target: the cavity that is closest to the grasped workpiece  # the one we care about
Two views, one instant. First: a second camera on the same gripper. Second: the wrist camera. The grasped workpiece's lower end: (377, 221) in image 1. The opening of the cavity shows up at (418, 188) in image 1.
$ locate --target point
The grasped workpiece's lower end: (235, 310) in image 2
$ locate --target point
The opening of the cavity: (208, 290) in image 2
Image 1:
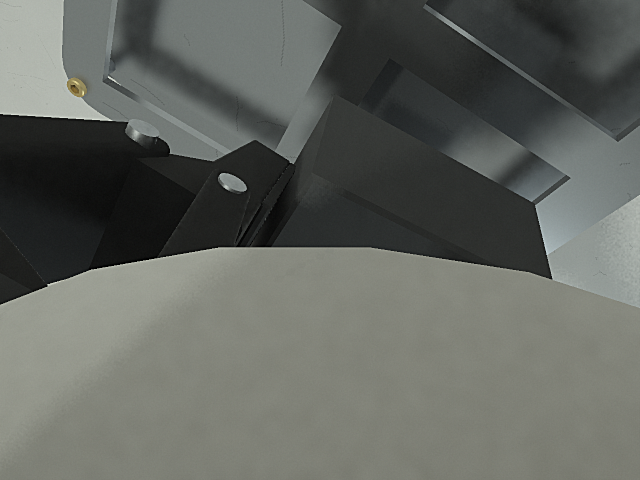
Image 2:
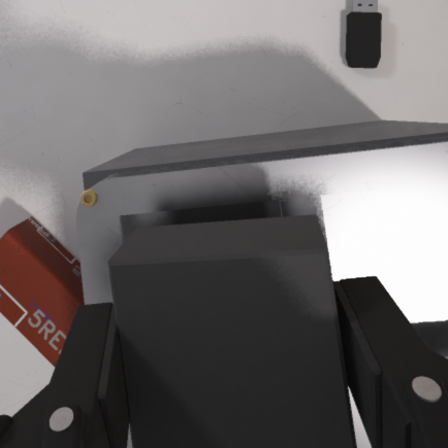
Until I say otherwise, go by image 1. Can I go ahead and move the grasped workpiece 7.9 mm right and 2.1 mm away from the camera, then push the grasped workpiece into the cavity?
No. Swing the grasped workpiece's rear end 7 degrees left, pivoting on its leading end. Then make that move, and slide it straight in.

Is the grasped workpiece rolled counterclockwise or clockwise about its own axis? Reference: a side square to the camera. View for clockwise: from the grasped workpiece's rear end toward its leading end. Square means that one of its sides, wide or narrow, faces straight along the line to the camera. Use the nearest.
Clockwise
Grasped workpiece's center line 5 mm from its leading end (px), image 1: (375, 235)
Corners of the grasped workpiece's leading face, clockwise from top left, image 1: (336, 97), (527, 201), (405, 305), (254, 237)
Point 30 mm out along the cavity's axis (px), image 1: (399, 267)
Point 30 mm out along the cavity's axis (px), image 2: (206, 333)
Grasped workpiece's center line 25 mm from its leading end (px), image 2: (228, 361)
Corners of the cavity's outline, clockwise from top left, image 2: (119, 215), (279, 199), (304, 370), (137, 381)
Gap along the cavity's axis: 19.1 mm
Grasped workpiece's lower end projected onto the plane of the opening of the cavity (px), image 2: (233, 285)
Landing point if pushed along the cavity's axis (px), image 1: (391, 175)
